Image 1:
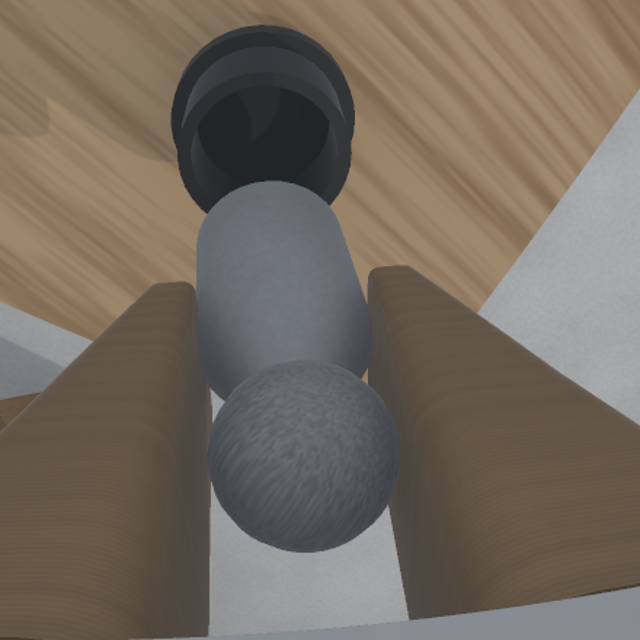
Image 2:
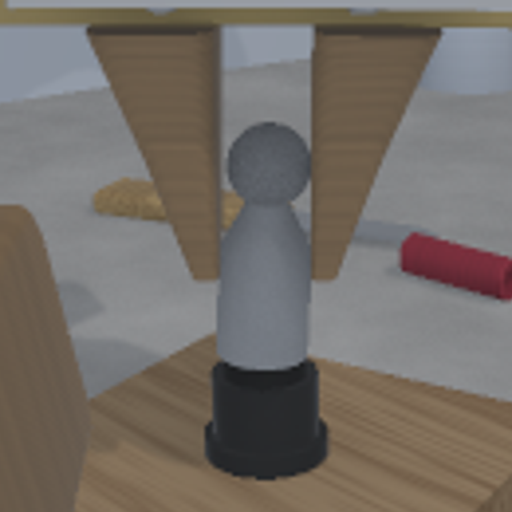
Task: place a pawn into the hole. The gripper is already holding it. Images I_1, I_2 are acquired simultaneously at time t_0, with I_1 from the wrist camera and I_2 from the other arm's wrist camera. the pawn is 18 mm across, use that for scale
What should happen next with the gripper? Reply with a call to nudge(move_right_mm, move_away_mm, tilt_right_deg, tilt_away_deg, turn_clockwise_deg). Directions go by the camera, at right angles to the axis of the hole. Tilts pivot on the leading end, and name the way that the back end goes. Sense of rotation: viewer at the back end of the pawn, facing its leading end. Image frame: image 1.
nudge(-0.1, -9.1, -3, 0, 0)

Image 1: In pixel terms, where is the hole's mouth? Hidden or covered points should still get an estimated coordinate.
[264, 155]

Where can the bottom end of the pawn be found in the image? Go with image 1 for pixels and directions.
[269, 247]

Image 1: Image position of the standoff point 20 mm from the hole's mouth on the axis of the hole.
[267, 225]

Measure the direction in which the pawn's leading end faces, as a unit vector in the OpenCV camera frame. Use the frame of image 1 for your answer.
[-0.13, -0.53, 0.84]

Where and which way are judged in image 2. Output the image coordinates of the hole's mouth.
[264, 370]

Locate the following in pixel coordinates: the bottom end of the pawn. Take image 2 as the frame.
[261, 353]

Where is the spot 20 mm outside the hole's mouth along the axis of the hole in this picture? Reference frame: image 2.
[262, 277]

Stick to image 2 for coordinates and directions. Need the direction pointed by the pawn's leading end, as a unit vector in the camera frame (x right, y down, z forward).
[-0.10, 0.95, 0.29]

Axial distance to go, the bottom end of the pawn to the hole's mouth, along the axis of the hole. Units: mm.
7.5 mm

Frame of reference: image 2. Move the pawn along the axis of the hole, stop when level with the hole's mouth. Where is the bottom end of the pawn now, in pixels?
[262, 389]

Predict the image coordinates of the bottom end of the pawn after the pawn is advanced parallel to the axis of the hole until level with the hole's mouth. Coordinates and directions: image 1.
[268, 220]
